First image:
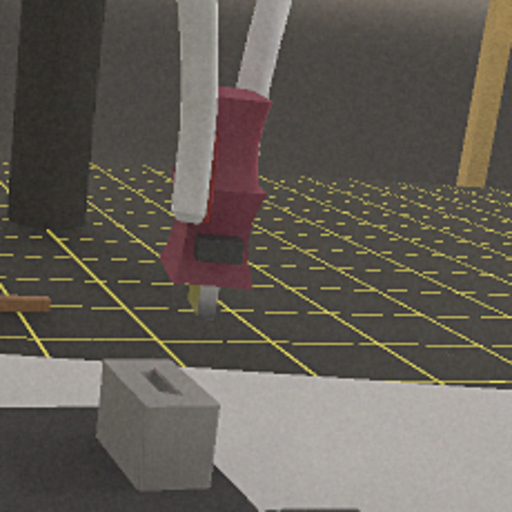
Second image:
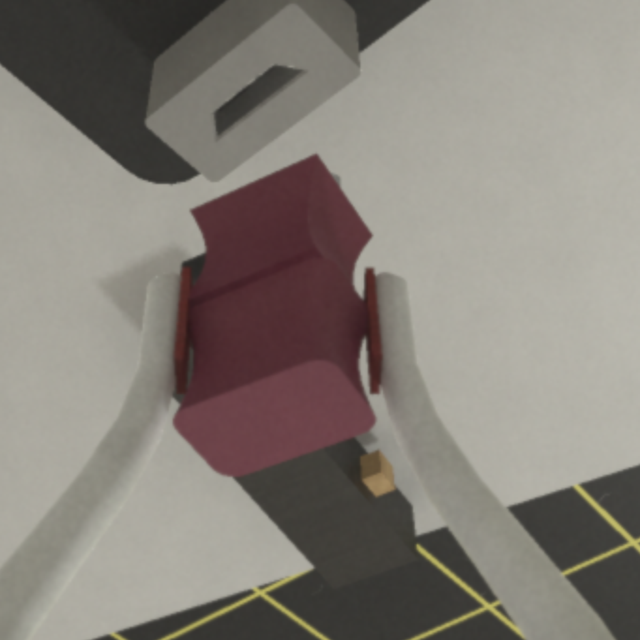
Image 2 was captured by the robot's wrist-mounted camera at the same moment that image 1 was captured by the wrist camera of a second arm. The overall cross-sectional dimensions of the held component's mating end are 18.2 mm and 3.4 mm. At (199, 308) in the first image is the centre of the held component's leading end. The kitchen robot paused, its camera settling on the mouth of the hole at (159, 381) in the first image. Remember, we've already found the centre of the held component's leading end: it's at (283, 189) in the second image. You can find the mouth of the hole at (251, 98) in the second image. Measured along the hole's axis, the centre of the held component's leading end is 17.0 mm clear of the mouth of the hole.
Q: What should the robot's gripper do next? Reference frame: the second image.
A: Twist the held component 11.8 degrees anticlockwise, as seen from its rear end. Shift the held component 5.2 mm to the left and 5.7 mm toward the viewer. Then slide it straight in.
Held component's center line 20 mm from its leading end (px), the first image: (211, 220)
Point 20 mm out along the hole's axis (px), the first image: (168, 294)
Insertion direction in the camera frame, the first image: [-0.10, 0.95, 0.30]
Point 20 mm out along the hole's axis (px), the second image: (249, 169)
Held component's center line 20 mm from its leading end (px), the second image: (279, 275)
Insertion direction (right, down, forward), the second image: [0.00, -0.64, 0.77]
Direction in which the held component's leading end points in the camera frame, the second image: [0.03, -0.66, 0.75]
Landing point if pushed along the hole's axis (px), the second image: (282, 127)
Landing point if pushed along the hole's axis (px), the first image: (191, 381)

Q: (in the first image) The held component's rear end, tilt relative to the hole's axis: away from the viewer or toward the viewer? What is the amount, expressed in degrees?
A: 2.1 degrees toward

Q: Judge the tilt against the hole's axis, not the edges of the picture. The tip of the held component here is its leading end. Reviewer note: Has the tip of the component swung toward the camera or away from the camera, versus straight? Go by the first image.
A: The tip has swung 2.1° away from the camera.
